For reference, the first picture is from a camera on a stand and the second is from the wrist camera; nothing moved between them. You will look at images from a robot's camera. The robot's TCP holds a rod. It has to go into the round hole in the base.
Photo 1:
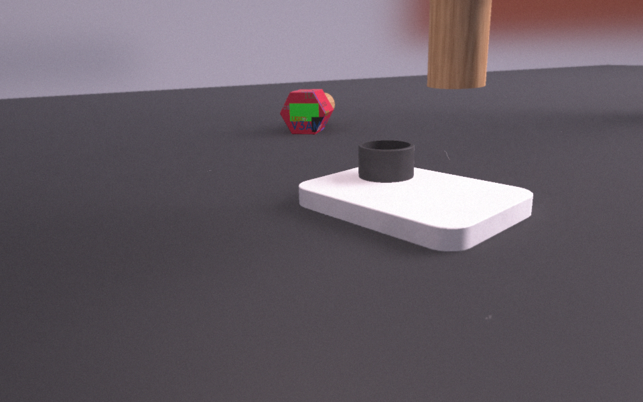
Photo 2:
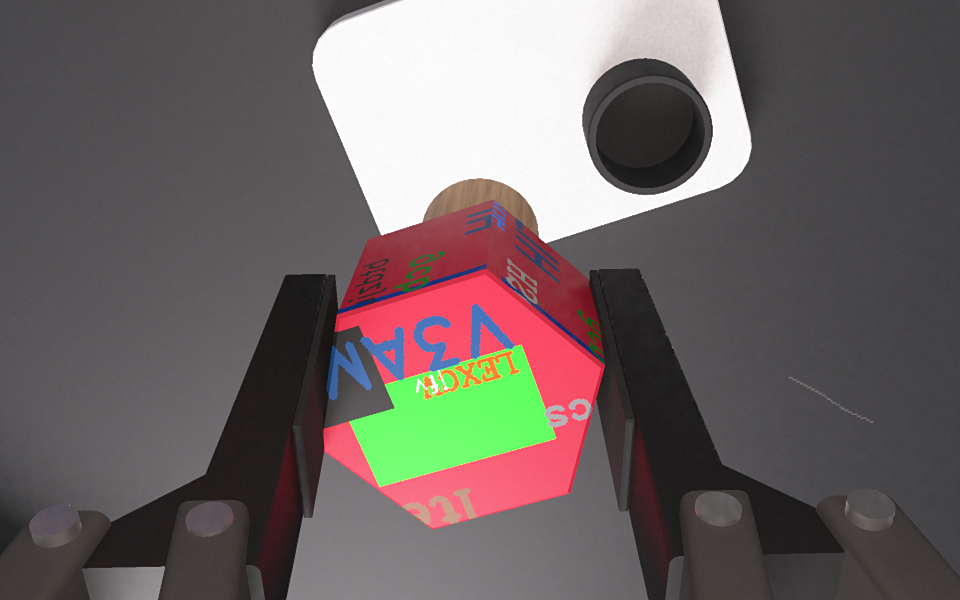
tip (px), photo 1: (455, 85)
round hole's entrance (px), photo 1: (386, 144)
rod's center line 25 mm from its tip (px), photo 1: (459, 17)
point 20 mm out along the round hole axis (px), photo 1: (386, 101)
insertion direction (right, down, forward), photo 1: [0.03, 0.95, 0.30]
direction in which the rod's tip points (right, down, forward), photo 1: [0.04, 0.94, 0.34]
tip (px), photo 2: (479, 234)
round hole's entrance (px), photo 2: (650, 136)
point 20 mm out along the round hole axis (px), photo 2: (664, 166)
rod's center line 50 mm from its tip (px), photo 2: (464, 357)
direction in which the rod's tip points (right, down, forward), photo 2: [0.04, -0.41, 0.91]
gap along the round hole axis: 28.3 mm
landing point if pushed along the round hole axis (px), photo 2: (481, 185)
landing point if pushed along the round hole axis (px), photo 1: (452, 155)

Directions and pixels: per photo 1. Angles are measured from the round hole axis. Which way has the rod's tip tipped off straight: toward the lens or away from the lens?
Away from the lens, by 2°.

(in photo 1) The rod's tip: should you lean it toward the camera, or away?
toward

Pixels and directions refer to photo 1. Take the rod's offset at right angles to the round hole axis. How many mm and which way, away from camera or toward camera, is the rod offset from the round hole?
23.2 mm toward the camera.
